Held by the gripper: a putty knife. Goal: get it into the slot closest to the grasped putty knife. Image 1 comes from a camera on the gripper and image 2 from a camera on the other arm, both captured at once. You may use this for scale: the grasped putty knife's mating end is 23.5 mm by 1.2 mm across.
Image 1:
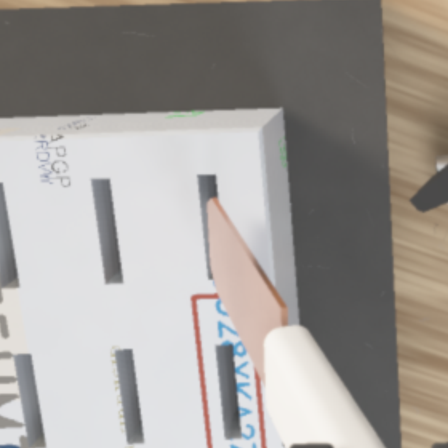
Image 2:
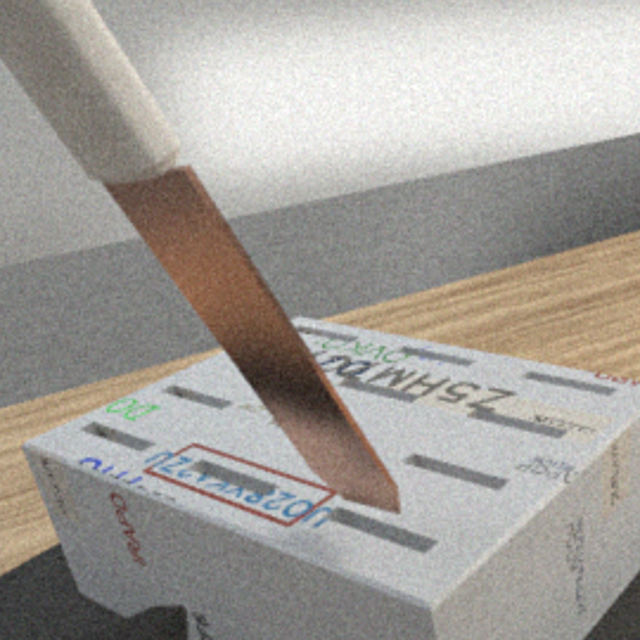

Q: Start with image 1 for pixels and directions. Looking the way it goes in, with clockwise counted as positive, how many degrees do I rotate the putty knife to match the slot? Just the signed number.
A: -3
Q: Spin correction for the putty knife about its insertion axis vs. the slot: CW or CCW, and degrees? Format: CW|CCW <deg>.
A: CCW 3
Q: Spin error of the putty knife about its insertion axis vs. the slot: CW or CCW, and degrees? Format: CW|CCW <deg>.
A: CW 3
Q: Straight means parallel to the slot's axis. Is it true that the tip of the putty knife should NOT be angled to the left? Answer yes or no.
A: yes
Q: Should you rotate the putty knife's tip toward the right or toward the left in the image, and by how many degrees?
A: Toward the right, 20°
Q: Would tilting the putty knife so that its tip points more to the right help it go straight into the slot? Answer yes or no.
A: yes
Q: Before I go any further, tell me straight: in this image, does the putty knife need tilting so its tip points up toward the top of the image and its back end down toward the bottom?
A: No
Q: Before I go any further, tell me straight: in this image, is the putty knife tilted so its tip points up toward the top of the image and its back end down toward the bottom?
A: Yes
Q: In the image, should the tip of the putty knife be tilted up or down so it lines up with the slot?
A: down
